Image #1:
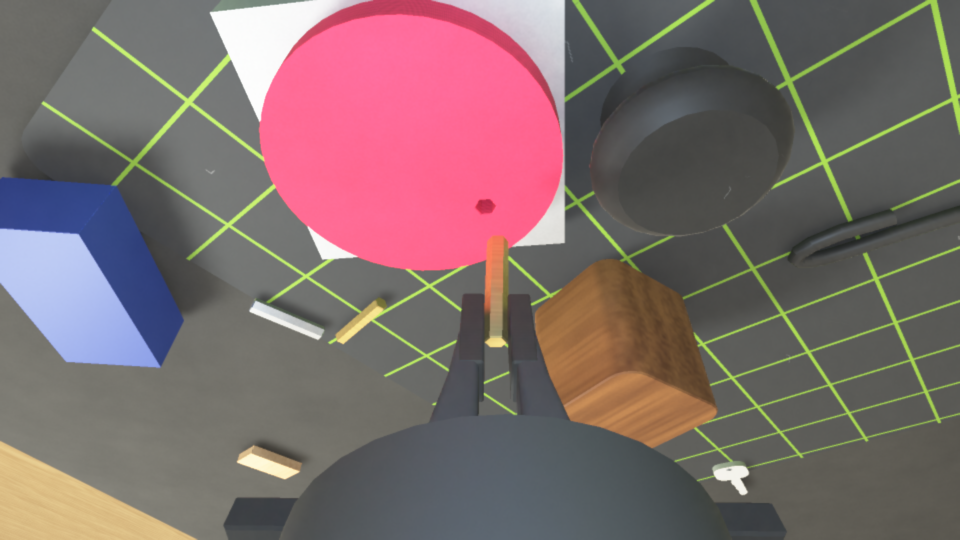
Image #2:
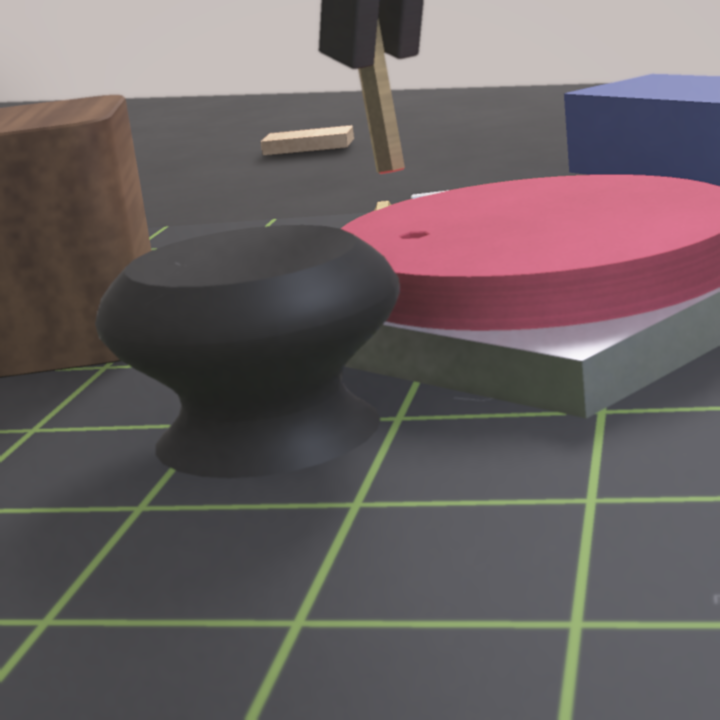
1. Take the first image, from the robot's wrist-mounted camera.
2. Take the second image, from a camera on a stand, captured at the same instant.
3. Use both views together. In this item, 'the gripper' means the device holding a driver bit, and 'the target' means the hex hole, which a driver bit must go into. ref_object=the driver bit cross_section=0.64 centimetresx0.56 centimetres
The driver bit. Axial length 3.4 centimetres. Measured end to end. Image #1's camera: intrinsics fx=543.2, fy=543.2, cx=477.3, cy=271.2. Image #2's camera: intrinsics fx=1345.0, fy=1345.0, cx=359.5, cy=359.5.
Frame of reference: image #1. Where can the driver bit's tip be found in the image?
(497, 240)
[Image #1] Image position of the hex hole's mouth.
(485, 207)
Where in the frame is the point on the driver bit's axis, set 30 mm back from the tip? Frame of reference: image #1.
(495, 328)
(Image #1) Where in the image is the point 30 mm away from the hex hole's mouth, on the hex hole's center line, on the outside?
(484, 276)
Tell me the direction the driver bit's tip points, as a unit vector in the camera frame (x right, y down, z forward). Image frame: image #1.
[0.04, -0.81, 0.59]
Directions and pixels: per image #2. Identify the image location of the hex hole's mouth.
(414, 235)
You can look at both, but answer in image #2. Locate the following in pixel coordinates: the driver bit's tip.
(390, 171)
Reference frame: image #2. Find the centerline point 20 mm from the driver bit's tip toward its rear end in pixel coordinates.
(373, 76)
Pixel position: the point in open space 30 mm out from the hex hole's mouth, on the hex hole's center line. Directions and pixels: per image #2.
(399, 94)
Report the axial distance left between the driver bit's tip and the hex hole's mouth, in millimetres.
14.5 mm
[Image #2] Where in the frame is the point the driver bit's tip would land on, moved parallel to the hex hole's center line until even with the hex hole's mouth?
(398, 238)
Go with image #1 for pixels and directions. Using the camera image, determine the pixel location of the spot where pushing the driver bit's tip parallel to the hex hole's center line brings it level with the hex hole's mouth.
(497, 209)
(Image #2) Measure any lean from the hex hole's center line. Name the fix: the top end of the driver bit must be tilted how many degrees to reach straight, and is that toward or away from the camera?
6 degrees toward the camera
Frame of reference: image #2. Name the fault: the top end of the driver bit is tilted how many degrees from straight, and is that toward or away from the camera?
6 degrees away from the camera
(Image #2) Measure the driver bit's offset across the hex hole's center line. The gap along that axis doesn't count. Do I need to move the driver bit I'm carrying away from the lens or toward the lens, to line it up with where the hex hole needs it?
I need to move it away from the lens.
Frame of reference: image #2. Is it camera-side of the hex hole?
Yes.
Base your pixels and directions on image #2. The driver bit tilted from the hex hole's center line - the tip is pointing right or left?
right
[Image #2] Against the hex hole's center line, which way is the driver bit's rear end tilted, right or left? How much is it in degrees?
left, 4°
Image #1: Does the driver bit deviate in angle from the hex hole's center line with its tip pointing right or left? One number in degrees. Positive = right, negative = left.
1
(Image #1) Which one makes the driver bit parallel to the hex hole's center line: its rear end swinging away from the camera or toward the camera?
toward
